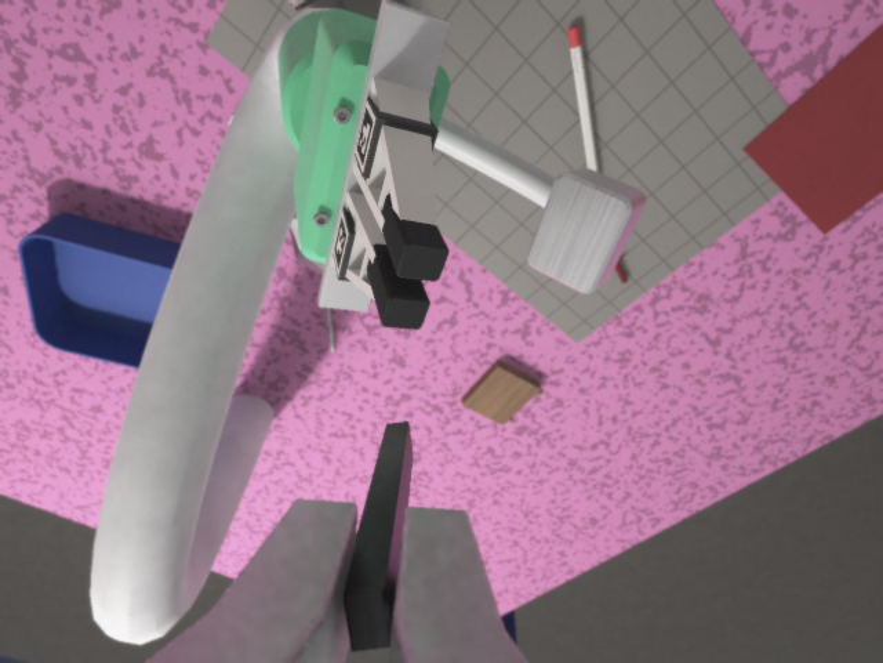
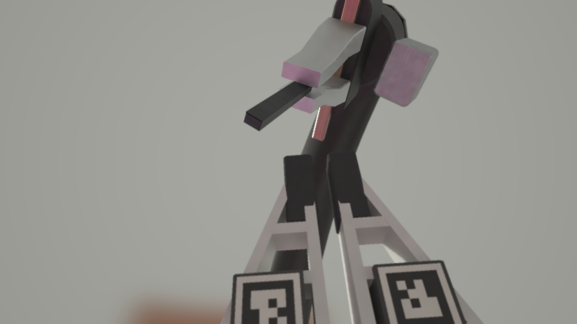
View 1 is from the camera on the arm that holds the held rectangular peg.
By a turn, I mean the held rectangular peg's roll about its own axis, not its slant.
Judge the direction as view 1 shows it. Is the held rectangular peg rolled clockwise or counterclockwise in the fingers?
Counterclockwise

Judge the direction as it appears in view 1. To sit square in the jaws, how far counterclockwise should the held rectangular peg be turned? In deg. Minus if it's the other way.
-11

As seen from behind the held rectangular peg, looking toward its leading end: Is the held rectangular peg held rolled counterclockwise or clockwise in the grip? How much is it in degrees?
Counterclockwise, 11 deg

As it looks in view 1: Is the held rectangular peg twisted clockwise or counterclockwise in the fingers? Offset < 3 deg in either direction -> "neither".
Counterclockwise
